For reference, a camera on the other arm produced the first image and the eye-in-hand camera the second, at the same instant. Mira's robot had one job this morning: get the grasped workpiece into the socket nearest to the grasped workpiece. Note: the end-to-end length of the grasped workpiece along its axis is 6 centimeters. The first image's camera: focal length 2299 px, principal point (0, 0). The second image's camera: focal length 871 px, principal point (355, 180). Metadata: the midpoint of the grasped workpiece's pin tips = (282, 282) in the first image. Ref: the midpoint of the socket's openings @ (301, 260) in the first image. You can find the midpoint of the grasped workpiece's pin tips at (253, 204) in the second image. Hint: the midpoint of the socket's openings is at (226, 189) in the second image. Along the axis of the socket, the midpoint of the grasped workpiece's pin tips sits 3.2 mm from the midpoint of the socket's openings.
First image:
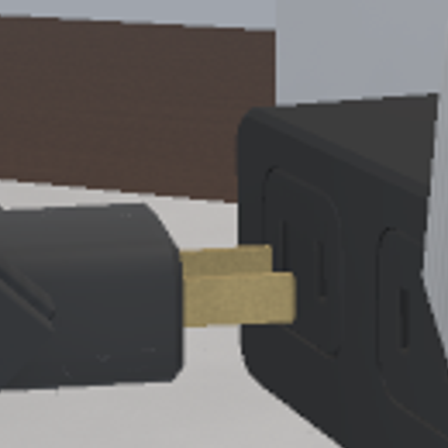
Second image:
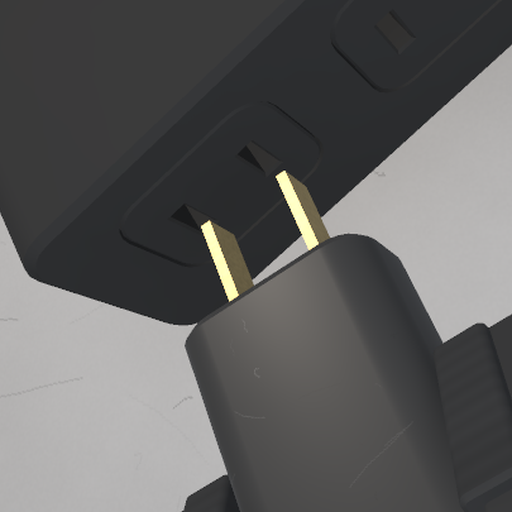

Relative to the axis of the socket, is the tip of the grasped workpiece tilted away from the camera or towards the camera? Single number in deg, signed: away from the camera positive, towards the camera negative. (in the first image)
-9
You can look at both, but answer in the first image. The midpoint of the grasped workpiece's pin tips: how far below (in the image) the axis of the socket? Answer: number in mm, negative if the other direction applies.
+2.6
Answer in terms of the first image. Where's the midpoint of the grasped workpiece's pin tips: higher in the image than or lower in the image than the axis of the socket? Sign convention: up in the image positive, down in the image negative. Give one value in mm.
-2.6
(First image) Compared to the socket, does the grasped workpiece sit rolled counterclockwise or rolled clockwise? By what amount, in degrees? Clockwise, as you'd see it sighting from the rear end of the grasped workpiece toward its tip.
clockwise, 2°
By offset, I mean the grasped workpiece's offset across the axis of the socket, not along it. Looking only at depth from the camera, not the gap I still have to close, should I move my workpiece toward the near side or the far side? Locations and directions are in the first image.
Toward the far side.
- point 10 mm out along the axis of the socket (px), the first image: (230, 267)
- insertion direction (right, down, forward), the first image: [0.97, -0.06, 0.25]
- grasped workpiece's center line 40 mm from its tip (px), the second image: (367, 473)
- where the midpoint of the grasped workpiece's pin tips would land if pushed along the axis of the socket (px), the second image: (242, 188)
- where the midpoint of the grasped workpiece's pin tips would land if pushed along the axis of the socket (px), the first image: (305, 280)
